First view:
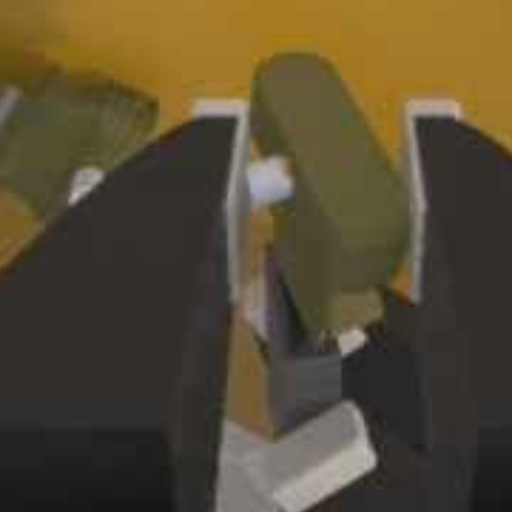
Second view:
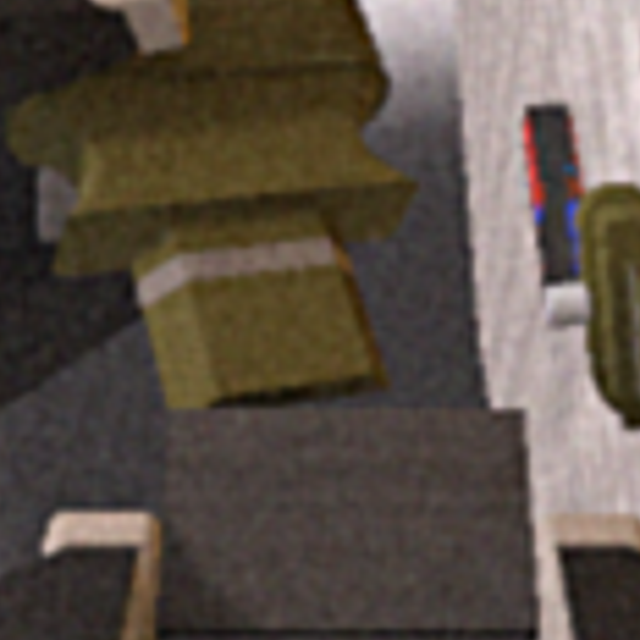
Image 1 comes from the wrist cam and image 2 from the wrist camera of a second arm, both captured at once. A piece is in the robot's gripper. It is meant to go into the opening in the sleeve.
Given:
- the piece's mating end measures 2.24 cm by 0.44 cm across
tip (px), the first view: (303,295)
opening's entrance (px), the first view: (299,293)
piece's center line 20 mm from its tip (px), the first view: (313,231)
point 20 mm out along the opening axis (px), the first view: (299,208)
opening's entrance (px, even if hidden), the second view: (347,435)
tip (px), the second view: (291,395)
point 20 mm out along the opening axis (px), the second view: (347,253)
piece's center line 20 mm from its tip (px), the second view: (238,220)
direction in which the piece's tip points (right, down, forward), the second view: [0.28, 0.78, -0.56]
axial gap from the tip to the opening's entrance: 4.2 mm
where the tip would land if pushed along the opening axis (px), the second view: (290,436)
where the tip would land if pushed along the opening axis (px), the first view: (303,313)

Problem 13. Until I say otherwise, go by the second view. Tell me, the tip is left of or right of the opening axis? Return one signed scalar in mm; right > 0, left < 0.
-5.3

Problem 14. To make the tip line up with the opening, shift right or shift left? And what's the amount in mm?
right, 5.3 mm

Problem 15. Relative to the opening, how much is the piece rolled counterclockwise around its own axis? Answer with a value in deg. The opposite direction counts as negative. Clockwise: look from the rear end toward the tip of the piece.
14.8

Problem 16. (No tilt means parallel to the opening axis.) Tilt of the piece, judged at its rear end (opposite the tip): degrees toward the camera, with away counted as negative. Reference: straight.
2.7°

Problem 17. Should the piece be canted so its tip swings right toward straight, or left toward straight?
Left

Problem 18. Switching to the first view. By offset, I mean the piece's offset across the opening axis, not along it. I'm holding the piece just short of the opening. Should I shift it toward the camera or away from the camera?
I should shift it away from the camera.

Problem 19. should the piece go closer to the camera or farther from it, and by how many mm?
farther from the camera, 5.2 mm
